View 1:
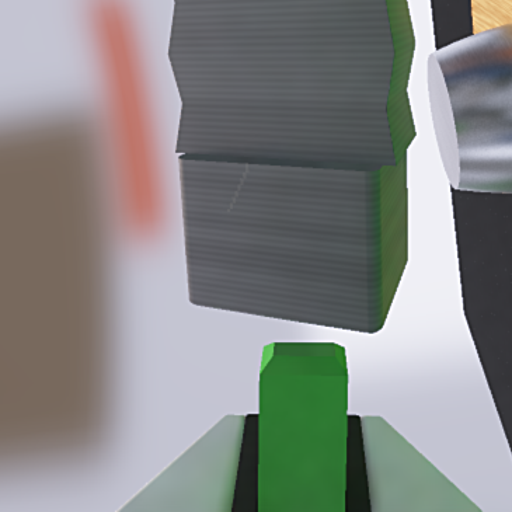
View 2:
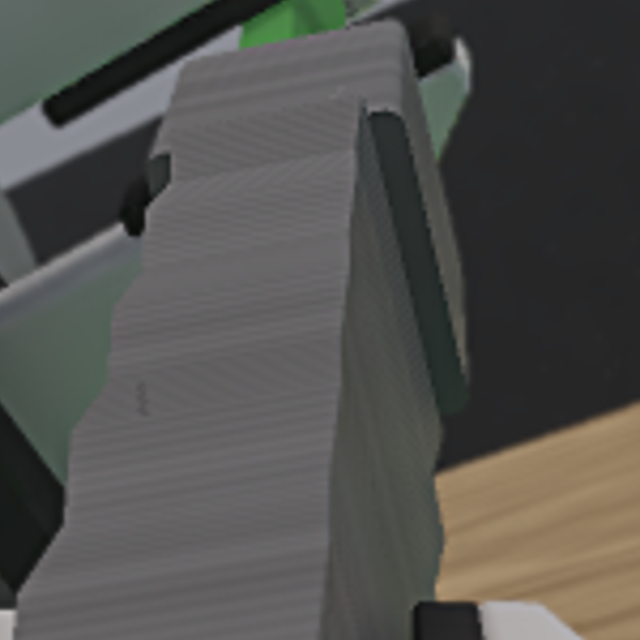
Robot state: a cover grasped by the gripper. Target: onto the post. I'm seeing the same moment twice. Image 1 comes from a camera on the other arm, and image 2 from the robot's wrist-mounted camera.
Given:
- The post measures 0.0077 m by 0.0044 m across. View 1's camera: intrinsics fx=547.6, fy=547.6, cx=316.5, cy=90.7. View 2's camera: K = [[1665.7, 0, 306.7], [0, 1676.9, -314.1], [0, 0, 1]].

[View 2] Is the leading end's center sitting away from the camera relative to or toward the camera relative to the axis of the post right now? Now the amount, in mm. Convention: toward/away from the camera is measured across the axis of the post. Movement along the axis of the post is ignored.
toward, 0.9 mm

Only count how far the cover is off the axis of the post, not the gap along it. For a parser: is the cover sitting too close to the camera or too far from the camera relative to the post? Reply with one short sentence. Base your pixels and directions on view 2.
It is too close to the camera.

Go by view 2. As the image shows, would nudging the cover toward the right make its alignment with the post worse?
Yes

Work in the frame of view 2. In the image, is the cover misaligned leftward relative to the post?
No

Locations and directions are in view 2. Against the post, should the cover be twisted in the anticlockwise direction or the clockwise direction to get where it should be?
anticlockwise

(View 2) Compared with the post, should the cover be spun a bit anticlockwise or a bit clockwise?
anticlockwise

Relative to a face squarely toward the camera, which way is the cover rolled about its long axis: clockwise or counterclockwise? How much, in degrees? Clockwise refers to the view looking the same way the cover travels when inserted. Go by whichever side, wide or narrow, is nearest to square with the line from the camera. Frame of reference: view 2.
counterclockwise, 19 degrees

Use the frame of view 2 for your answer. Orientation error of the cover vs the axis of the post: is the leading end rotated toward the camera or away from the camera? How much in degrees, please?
away, 1 degree
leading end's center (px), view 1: [305, 280]
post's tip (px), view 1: [304, 349]
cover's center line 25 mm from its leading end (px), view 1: [294, 6]
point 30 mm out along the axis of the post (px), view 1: [310, 13]
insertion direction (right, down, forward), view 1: [-0.02, 0.99, 0.10]
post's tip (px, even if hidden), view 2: [296, 143]
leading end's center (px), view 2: [321, 171]
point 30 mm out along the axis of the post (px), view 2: [296, 444]
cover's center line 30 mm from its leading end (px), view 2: [283, 494]
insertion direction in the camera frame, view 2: [-0.01, -0.19, 0.98]
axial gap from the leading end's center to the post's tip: 5.6 mm
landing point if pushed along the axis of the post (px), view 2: [320, 129]
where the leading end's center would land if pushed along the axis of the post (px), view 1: [304, 337]
